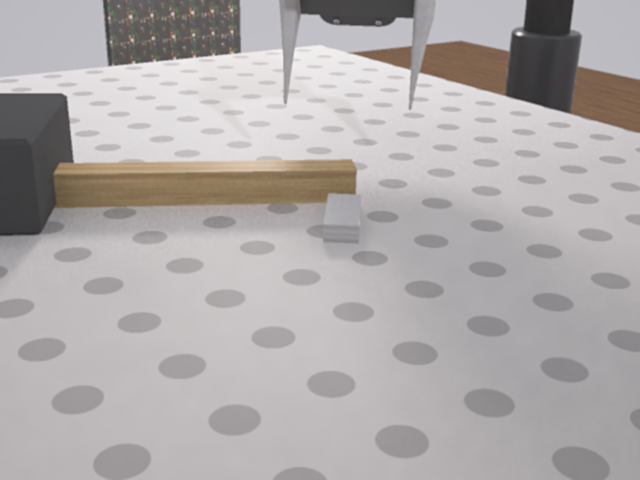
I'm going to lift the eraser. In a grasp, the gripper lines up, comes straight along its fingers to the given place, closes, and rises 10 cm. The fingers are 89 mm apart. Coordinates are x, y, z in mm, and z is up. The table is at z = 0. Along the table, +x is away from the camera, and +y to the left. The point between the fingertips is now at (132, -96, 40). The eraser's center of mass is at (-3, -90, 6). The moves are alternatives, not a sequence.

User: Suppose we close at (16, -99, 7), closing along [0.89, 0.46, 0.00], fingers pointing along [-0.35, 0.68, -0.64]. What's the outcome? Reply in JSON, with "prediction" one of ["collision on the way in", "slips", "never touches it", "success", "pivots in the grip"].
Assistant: {"prediction": "collision on the way in"}

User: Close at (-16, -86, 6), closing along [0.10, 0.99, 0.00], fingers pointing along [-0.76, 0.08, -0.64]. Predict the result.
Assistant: It's held firmly, and lifts cleanly.

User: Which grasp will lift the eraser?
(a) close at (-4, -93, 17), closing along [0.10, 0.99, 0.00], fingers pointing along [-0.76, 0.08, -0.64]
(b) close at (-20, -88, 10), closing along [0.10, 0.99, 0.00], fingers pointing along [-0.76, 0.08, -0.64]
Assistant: (b)

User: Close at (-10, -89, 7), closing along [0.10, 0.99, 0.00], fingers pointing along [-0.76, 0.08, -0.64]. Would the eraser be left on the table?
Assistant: No.

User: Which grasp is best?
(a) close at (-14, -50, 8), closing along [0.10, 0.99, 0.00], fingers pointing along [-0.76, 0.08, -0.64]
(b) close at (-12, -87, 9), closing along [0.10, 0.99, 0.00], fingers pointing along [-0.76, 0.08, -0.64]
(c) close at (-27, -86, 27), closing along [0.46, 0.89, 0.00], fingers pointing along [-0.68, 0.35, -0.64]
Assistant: (b)

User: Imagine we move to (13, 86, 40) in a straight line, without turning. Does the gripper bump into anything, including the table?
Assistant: Yes.

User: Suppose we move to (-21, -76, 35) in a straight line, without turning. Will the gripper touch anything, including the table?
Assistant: No

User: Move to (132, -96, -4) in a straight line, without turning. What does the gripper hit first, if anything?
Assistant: The table
